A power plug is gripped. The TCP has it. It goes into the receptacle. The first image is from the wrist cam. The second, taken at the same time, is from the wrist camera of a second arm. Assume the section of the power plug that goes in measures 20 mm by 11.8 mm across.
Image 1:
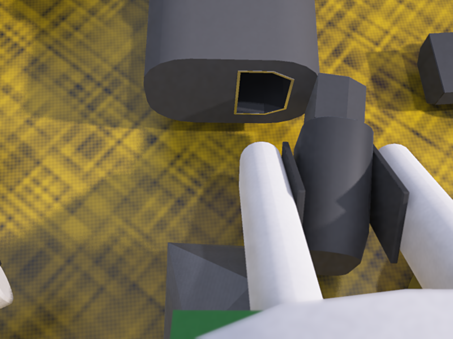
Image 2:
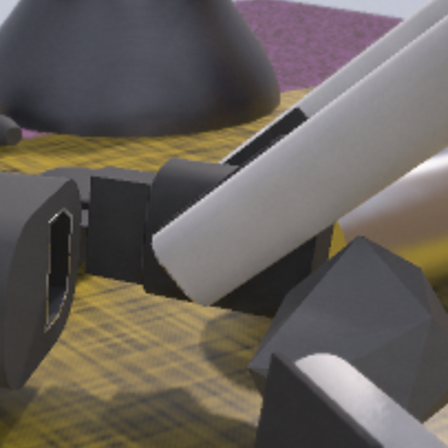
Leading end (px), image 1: (335, 96)
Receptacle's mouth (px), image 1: (262, 94)
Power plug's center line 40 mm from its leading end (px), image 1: (323, 254)
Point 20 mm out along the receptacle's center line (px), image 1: (264, 166)
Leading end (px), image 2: (99, 216)
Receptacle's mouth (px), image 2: (58, 265)
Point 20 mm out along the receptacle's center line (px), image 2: (166, 279)
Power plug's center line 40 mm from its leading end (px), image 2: (308, 251)
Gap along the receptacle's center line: 3 mm
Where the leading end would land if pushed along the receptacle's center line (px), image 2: (86, 215)
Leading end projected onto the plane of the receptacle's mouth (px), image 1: (334, 87)

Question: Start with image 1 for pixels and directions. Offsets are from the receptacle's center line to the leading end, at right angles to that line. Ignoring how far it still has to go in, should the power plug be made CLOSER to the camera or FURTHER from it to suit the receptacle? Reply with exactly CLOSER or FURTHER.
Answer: FURTHER

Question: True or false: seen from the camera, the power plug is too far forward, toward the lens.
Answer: True

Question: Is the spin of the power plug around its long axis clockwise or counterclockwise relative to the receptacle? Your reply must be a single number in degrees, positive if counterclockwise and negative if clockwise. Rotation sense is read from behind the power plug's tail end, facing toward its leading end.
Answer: 0

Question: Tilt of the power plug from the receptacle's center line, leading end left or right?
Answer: Right

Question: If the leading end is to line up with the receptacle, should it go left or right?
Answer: Left

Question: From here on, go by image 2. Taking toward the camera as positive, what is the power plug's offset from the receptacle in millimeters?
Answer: -15 mm

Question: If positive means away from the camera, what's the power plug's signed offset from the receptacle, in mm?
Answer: +15 mm
